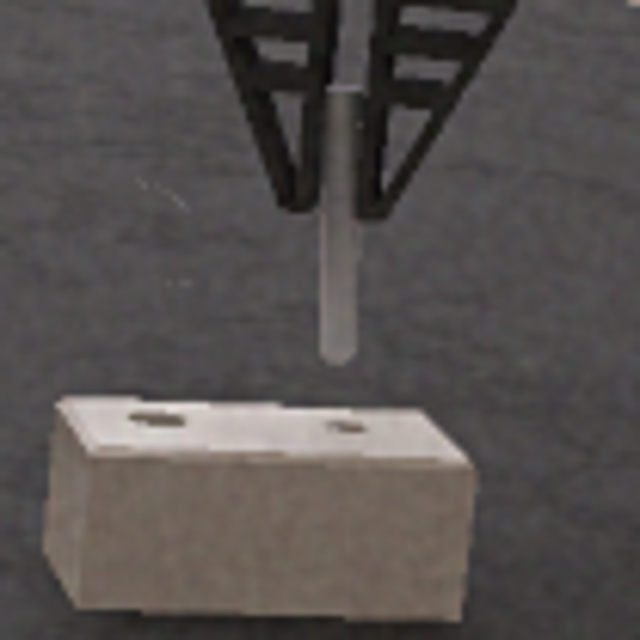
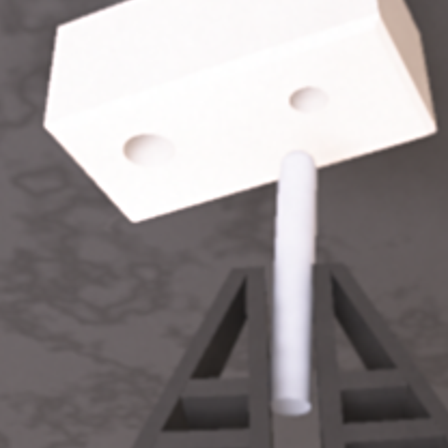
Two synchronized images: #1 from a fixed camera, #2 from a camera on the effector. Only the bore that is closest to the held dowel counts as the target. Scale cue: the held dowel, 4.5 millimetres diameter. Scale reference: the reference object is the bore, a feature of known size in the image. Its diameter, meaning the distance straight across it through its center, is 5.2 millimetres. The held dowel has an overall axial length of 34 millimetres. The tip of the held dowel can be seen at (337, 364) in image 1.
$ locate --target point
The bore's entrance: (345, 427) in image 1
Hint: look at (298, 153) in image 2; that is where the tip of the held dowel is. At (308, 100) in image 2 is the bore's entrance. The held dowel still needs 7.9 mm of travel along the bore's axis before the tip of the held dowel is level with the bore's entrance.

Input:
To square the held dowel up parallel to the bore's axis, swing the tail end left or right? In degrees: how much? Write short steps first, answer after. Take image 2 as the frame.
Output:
Tip at (298, 153)
30 mm back along its center line: (290, 373)
If it were straight, that would be at (312, 368)
The difference has a component of 22.1 px left
At about 9.31 px/mm, that's 22.1 / 9.31 = 2.4 mm
Its tail end leans asin(2.4 / 30) = 5° that way, so its tip points right
=> Right, 5°
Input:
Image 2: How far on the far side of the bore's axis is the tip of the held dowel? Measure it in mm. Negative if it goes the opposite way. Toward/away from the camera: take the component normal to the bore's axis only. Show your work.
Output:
Image 2: tip at (298, 153), bore at (308, 100)
Image 1: tip at (337, 364), bore at (345, 427)
Let g be the gap along the axis, d the offset away from image 2's camera, and s the offset to the right in image 2
s ≈ -1.7 mm
In image 2 it looks 6.5 mm out along the axis: 0.74 g + 0.67 d + 0.01 s = 6.5
In image 1 it looks 7.4 mm out along the axis: 0.97 g - 0.24 d - 0.02 s = 7.4
Solving: g = 7.9 mm, d = 1.1 mm
=> 1.1
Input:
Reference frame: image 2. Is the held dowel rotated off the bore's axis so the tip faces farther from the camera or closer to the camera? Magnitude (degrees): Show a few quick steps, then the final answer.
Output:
Tip at (298, 153)
30 mm back along its center line: (290, 373)
If it were straight, that would be at (312, 368)
The difference has a component of 4.5 px farther from the camera
At about 4.33 px/mm, that's 4.5 / 4.33 = 1.0 mm
Its tail end leans asin(1.0 / 30) = 2° that way, so its tip points closer to the camera
=> Closer, 2°
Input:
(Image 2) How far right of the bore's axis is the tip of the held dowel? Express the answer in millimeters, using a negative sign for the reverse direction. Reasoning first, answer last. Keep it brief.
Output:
Tip at (298, 153), bore at (308, 100)
Gap along the axis ≈ 7.9 mm
Pushed straight in, it lands at (295, 106)
Its miss has a component of 13.6 px left
Scale that way ≈ 7.84 px/mm
Offset = 13.6 / 7.84 = 1.7 mm
=> -1.7
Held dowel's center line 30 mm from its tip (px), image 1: (342, 120)
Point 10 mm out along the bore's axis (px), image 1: (354, 347)
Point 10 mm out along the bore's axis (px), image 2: (313, 160)
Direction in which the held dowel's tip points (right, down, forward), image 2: [0.04, -0.79, 0.61]
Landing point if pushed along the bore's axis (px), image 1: (330, 427)
